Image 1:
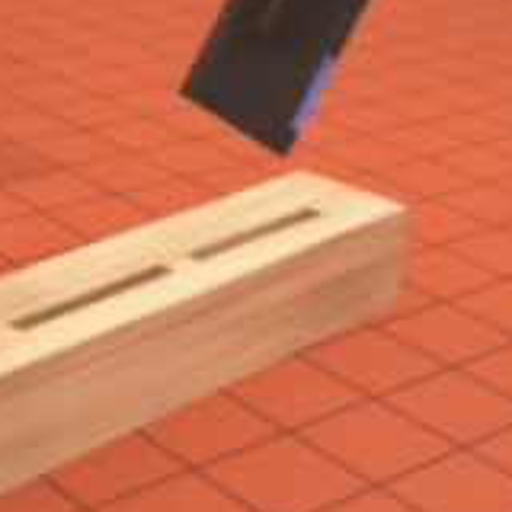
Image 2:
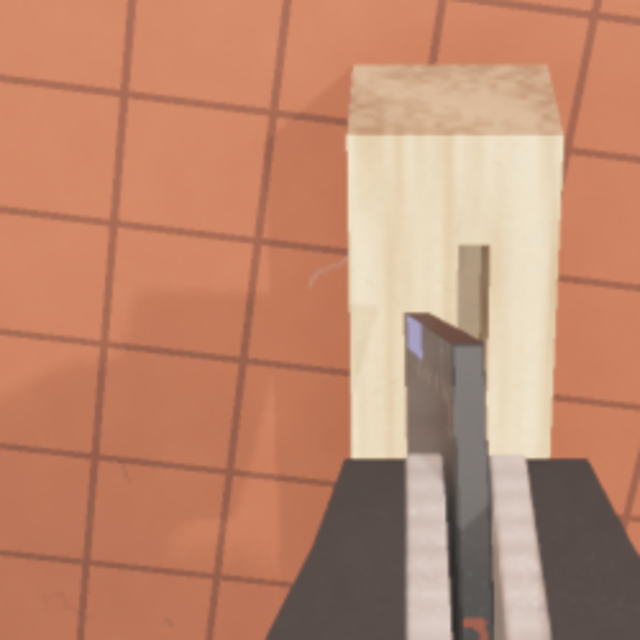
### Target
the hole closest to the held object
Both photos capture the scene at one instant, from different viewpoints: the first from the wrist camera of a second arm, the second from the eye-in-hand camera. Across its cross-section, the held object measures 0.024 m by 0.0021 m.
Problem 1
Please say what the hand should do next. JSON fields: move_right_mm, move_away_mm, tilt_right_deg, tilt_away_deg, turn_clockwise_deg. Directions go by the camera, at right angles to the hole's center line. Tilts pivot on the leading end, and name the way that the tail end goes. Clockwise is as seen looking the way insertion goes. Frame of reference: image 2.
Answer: {"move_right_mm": 4.9, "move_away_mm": 0.1, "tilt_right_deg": -7, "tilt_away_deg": 31, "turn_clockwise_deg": 0}
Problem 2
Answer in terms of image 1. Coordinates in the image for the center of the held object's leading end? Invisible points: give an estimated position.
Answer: (234, 127)
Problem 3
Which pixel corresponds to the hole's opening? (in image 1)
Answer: (257, 233)
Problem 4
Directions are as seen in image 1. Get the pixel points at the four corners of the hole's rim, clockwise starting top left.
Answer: (183, 255), (308, 207), (324, 213), (200, 262)
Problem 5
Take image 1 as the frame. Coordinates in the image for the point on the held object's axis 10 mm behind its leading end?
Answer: (270, 57)
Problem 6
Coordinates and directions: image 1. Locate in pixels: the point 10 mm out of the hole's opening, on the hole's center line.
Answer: (262, 159)
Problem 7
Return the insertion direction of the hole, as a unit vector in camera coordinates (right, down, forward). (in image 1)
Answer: [-0.06, 0.93, 0.35]
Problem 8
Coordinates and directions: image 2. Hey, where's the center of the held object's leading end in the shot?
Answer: (419, 463)
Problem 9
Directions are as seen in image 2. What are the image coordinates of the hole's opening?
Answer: (471, 362)
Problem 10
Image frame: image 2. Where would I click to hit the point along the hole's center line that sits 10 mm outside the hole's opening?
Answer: (477, 437)
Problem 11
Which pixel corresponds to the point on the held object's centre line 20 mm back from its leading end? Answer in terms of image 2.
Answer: (450, 513)
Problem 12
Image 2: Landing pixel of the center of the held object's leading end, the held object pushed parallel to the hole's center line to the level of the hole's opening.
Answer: (418, 363)
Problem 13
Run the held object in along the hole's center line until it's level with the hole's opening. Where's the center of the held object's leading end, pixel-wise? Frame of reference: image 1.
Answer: (227, 222)
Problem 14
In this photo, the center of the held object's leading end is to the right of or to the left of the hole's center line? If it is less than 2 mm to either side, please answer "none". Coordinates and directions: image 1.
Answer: Left
